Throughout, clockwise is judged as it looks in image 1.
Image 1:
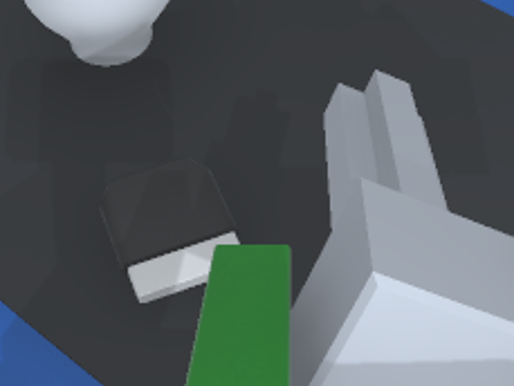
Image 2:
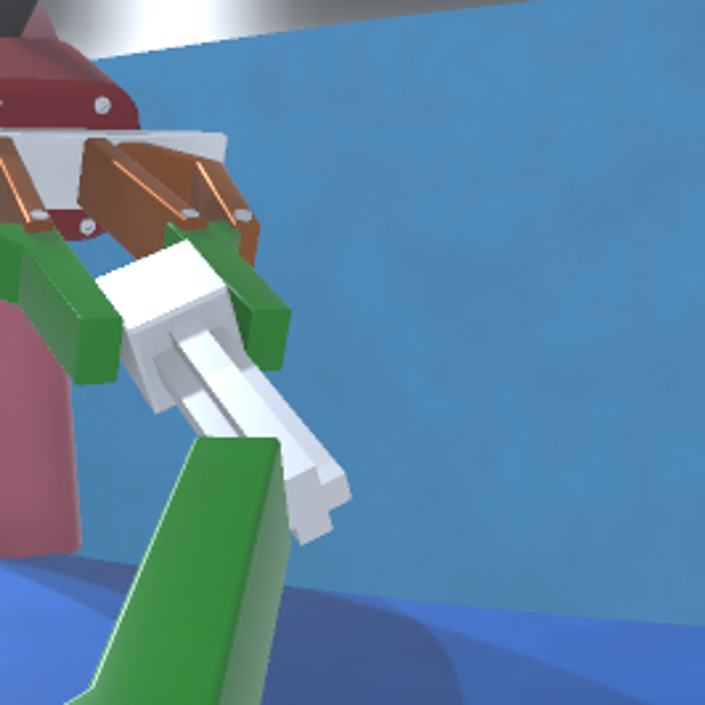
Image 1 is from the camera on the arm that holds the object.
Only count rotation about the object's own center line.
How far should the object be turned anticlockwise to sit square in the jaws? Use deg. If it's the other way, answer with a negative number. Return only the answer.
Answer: +24
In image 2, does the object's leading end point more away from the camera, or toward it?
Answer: toward
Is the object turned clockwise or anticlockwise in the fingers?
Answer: clockwise
